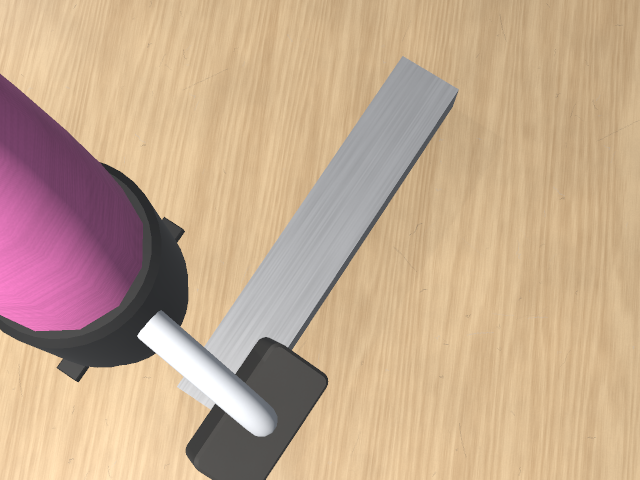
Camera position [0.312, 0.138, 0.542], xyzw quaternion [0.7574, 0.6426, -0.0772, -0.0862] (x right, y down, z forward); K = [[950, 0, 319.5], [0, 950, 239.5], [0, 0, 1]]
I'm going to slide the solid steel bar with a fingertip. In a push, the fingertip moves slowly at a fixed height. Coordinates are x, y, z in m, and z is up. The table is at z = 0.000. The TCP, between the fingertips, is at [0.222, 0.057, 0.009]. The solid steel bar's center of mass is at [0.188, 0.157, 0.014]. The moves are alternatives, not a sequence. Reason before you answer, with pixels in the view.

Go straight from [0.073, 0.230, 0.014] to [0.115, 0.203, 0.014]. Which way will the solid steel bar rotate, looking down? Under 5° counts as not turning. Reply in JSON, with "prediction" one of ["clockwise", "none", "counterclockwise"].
Center of mass: [323, 238]
Path: [412, 35] to [380, 107]
Looking along the push, its line passes 0.001 m right of the center of mass.
That leaves almost no lever to turn it.
Answer: {"prediction": "none"}

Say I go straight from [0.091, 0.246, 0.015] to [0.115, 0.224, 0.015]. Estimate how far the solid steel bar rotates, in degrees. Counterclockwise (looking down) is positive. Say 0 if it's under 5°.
Center of mass: [323, 238]
Path: [444, 57] to [414, 101]
The line of the push goes through the center of mass.
That leaves almost no lever to turn it.
Answer: 0

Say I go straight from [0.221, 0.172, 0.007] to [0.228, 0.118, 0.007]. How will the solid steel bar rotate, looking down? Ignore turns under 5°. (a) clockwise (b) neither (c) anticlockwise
Center of mass: [323, 238]
Path: [358, 291] to [267, 320]
Looking along the push, its line passes 0.034 m left of the center of mass.
Pushing on the left turns it clockwise.
Answer: a
